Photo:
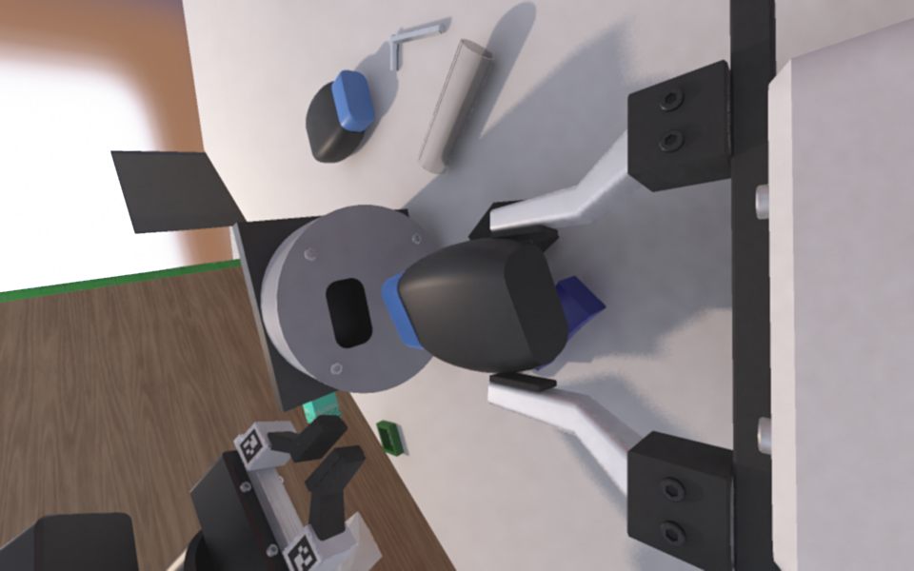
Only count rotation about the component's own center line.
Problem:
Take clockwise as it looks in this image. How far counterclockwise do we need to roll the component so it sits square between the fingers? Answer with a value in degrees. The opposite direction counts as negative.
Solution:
-26
